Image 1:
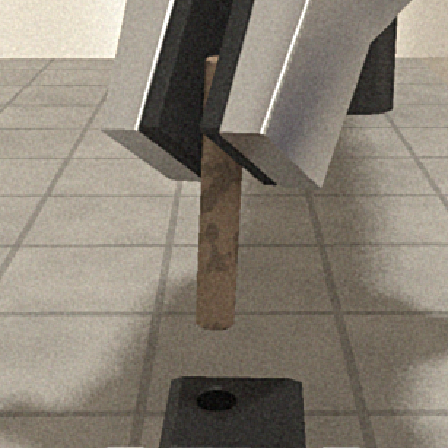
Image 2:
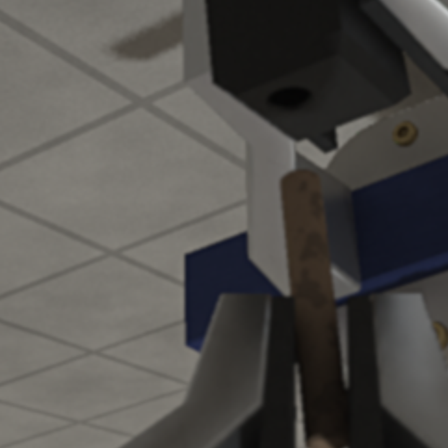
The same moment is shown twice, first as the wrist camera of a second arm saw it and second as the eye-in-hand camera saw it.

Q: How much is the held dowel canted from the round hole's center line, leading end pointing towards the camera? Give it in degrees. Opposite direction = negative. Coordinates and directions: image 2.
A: -8

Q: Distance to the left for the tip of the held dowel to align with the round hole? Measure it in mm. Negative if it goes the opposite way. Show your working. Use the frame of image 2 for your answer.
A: Leading end at (299,178), round hole at (289,99)
Gap along the axis ≈ 10.8 mm
Pushed straight in, it lands at (289,99)
Its miss has a component of 0.4 px to the left
Scale that way ≈ 8.22 px/mm
Offset = 0.4 / 8.22 = 0.0 mm
Final answer: 0.0
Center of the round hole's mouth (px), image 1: (216,398)
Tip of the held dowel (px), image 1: (214,324)
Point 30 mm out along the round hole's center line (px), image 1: (213,175)
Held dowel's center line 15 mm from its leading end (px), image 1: (220,205)
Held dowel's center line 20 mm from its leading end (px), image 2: (316,335)
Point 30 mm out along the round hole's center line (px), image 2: (320,338)
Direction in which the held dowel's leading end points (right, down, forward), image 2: [-0.10, -0.77, 0.63]
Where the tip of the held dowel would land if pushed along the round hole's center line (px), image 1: (215,398)

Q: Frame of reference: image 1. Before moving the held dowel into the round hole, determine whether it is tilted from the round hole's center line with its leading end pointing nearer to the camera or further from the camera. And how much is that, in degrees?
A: 7 degrees nearer

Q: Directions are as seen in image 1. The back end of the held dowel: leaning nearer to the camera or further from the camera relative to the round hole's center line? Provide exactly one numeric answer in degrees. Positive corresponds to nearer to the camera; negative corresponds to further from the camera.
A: -7
